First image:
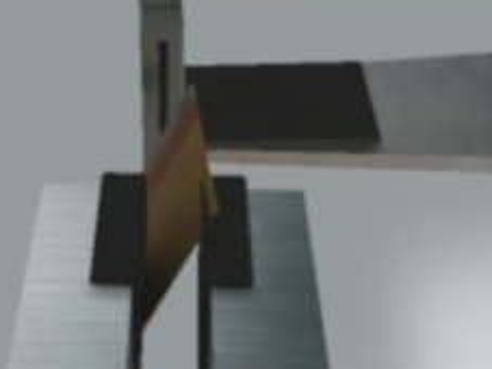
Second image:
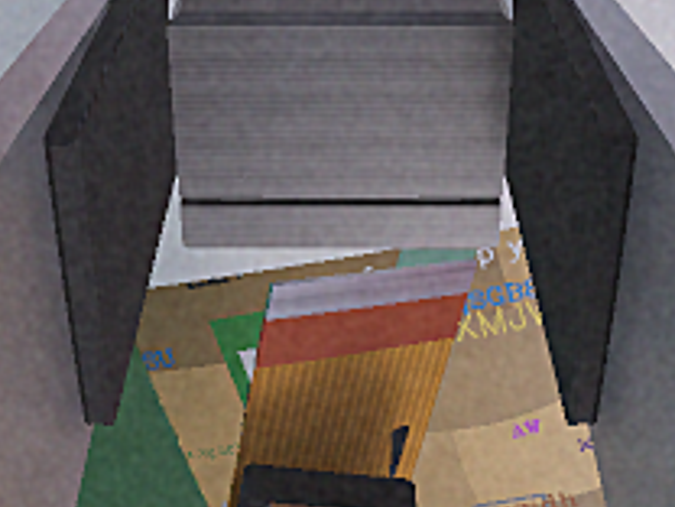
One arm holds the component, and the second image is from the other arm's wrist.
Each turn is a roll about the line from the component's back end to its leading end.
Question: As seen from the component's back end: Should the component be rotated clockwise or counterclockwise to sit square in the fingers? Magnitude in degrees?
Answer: counterclockwise, 26°
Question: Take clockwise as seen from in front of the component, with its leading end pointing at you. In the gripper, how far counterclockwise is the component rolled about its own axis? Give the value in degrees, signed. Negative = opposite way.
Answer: 26
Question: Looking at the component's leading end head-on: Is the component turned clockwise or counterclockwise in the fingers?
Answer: counterclockwise
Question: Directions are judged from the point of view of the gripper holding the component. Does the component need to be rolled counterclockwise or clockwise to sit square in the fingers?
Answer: counterclockwise
